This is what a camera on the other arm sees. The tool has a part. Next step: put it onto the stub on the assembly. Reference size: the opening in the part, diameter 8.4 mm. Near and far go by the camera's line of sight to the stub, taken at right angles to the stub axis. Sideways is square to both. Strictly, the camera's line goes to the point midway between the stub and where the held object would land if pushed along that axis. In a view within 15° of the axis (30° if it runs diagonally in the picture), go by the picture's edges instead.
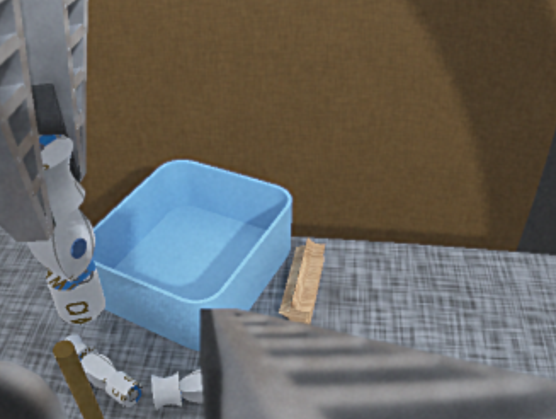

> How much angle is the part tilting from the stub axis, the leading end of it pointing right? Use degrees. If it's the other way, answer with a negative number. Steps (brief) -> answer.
Leading end at [82, 307]
30 mm back along its center line: [60, 238]
If it were straight, that would be at [59, 241]
The difference has a component of 2.2 px right
At about 3.27 px/mm, that's 2.2 / 3.27 = 0.7 mm
Its back end leans asin(0.7 / 30) = 1° that way, so its leading end points left
So: -1
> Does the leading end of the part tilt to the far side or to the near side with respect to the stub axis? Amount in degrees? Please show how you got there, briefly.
If it were straight, the part would be seen about 45° from end-on
It's seen about 47° from end-on
Its back end leans 47 - 45 = 2° to the far side, so its leading end points to the near side
So: 2 degrees to the near side
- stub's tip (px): [63, 348]
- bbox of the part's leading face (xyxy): [58, 290, 105, 325]
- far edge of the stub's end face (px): [60, 341]
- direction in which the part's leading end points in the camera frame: [0.10, 0.72, 0.68]
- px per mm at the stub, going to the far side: 2.1
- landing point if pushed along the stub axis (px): [93, 339]
